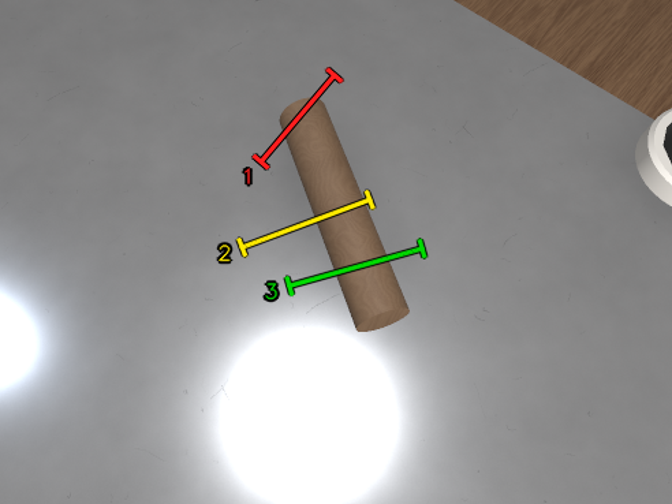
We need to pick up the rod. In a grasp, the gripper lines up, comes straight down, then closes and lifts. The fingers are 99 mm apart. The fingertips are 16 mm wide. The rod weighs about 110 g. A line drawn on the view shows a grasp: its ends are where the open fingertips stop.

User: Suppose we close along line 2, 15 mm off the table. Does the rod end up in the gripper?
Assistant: Yes
